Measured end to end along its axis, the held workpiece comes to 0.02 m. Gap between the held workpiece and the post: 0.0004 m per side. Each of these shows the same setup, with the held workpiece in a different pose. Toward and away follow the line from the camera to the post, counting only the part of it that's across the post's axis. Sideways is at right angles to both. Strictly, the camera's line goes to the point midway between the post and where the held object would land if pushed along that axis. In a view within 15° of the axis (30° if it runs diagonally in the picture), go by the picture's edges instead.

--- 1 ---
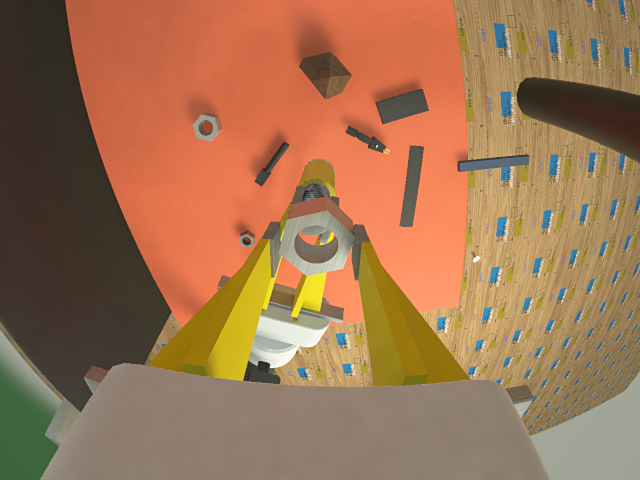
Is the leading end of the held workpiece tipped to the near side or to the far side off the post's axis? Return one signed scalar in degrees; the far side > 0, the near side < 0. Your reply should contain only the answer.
-1
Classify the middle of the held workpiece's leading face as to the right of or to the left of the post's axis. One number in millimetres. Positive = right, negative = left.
4
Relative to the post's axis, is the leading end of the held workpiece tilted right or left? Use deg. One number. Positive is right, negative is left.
-1
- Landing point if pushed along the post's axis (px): (317, 221)

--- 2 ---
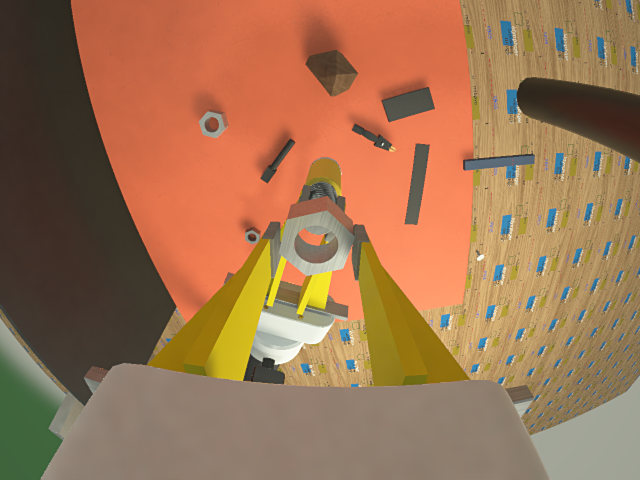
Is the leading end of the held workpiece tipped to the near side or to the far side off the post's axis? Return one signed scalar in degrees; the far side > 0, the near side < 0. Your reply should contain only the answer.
0
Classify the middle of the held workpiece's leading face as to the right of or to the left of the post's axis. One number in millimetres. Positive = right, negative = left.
0
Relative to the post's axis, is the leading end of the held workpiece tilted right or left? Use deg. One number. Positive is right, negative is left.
-2
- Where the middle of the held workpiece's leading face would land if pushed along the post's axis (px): (318, 219)

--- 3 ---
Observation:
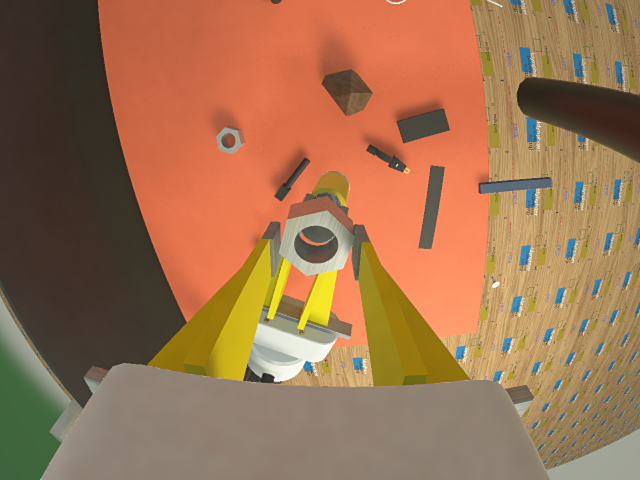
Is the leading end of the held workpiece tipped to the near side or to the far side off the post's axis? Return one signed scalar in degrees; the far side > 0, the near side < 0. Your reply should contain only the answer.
-3
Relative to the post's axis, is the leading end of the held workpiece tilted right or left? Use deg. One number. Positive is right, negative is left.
-8
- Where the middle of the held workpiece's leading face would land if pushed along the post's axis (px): (318, 224)

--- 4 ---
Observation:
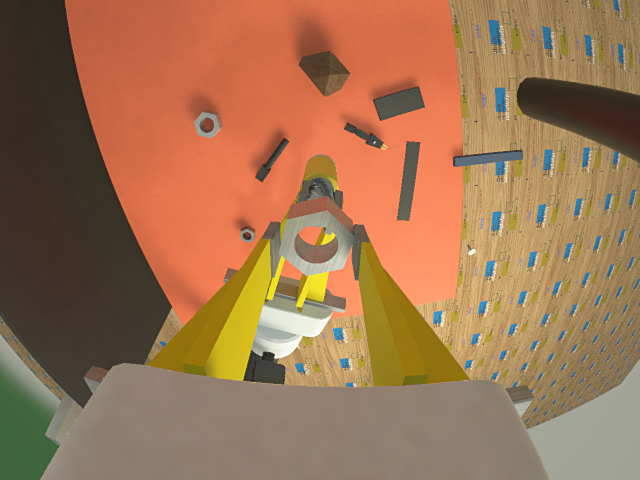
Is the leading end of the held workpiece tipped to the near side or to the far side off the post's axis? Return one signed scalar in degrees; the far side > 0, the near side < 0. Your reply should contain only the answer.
0
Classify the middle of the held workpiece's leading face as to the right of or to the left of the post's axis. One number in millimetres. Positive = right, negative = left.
0
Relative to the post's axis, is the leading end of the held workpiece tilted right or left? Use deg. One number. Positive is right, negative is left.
0
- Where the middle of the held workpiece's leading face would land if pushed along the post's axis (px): (318, 212)

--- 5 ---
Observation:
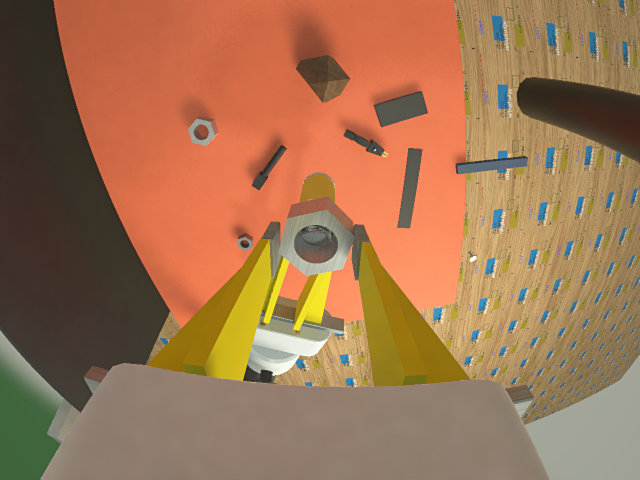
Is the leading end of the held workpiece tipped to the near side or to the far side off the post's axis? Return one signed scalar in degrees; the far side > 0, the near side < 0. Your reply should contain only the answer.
3
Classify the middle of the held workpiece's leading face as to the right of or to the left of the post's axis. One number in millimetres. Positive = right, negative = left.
1
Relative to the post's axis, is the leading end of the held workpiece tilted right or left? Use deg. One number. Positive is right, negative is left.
1
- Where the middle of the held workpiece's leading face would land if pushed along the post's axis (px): (317, 227)

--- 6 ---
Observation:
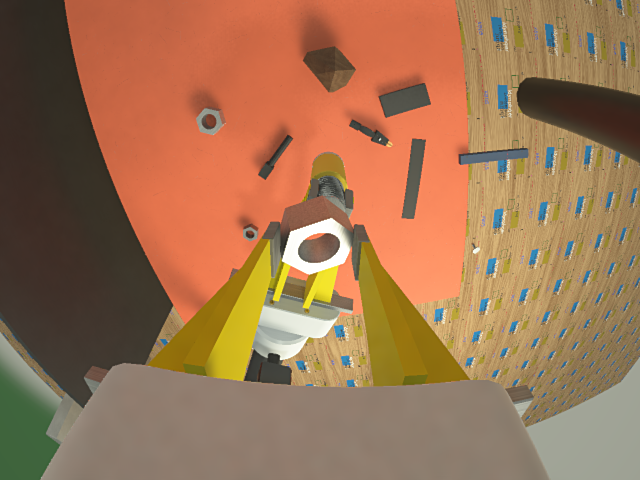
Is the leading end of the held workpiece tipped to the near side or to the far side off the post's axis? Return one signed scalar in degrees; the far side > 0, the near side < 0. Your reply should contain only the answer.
-14
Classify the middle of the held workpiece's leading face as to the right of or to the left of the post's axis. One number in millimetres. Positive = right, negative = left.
-10
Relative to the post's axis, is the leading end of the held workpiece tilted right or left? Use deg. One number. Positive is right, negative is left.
-15
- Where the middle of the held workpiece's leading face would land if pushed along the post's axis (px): (312, 212)

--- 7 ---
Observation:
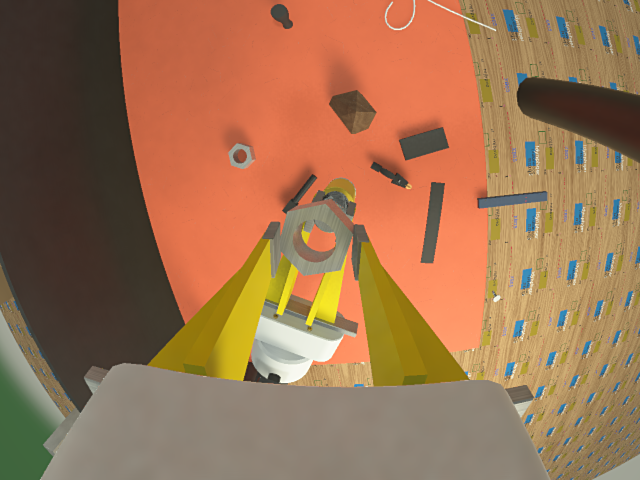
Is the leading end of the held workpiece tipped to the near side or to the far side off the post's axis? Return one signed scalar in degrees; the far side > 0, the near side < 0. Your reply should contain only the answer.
2
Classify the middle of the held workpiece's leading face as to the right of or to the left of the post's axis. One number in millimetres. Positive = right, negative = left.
-1
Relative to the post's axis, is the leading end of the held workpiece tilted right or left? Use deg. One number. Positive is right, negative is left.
3
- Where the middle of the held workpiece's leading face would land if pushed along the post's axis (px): (326, 221)
